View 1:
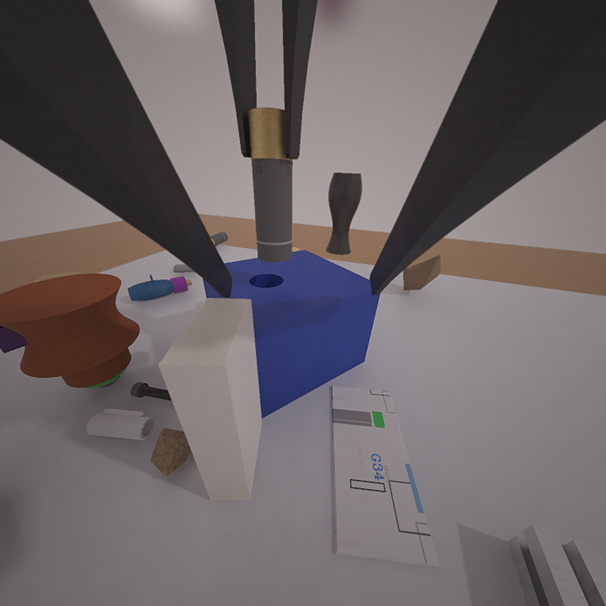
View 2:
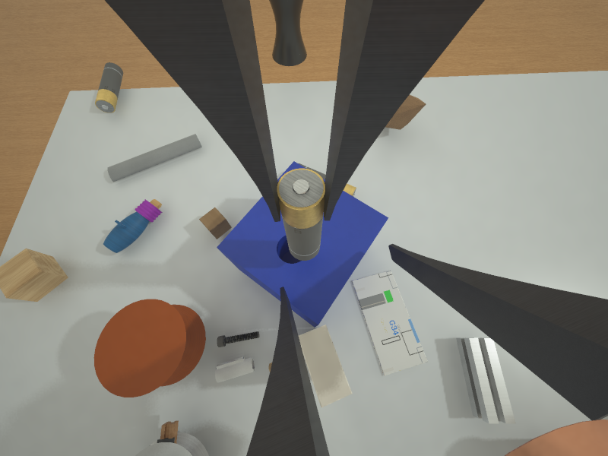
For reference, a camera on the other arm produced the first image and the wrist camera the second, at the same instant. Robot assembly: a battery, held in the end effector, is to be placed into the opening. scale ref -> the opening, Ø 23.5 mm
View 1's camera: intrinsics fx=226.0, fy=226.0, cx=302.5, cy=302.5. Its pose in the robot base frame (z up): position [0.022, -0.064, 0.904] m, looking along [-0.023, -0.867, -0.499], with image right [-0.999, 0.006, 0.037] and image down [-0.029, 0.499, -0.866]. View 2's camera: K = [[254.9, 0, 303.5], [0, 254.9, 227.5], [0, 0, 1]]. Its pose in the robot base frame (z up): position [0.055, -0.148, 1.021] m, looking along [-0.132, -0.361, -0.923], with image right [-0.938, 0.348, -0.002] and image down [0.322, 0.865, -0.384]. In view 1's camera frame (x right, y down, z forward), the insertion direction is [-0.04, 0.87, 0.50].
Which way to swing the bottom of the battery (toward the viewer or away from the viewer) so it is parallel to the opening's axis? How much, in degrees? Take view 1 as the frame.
2 degrees away
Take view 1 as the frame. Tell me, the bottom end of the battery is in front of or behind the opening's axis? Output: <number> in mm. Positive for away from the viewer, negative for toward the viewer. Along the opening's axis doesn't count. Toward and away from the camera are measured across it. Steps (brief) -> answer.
View 1: bottom at (275, 257), opening at (266, 280)
View 2: bottom at (304, 245), opening at (292, 248)
Let g be the gap along the axis, d the offset away from view 1's camera, and s the offset to the right in view 1
s ≈ 6.0 mm
In view 1 it looks 13.8 mm out along the axis: 0.91 g + 0.41 d - 0.01 s = 13.8
In view 2 it looks 0.5 mm out along the axis: 0.31 g + 0.9 d + 0.31 s = 0.5
Solving: g = 18.8 mm, d = -8.0 mm
Answer: -8.0
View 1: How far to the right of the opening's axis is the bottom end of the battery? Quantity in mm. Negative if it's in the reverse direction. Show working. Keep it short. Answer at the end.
Bottom at (275, 257), opening at (266, 280)
Gap along the axis ≈ 18.9 mm
Pushed straight in, it lands at (275, 285)
Its miss has a component of 9.0 px to the right
Scale that way ≈ 1.5 px/mm
Offset = 9.0 / 1.5 = 6.0 mm
Answer: +6.0
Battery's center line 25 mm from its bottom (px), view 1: (273, 214)
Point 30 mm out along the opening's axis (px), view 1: (264, 236)
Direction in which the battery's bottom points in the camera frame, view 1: [-0.03, 0.89, 0.46]
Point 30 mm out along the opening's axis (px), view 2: (290, 233)
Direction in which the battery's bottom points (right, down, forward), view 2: [0.02, 0.42, 0.91]
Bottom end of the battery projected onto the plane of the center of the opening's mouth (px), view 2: (304, 254)
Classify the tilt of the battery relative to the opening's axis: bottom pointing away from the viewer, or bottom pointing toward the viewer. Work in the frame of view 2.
Toward
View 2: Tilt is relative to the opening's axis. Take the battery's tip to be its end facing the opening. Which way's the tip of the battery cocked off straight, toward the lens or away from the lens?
Toward
